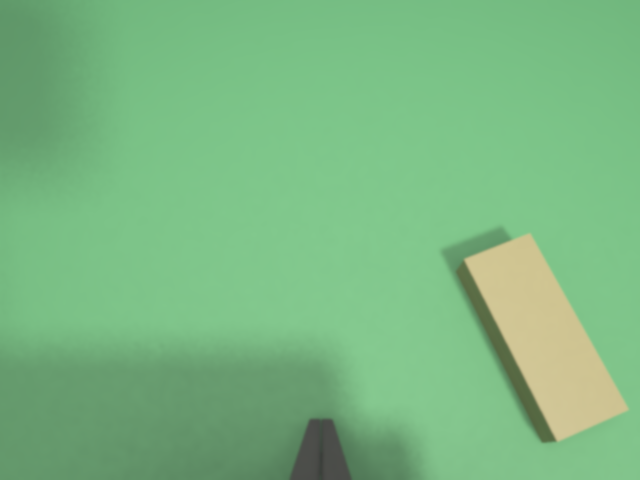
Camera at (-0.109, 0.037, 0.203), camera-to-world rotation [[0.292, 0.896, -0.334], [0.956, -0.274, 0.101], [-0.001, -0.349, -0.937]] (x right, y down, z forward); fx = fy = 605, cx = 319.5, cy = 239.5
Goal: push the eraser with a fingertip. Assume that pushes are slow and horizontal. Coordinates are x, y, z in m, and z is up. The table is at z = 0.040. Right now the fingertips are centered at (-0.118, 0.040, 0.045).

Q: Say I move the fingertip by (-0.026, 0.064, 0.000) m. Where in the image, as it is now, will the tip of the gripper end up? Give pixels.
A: (515, 263)

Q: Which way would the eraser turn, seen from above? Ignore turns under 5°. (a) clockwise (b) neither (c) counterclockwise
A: a
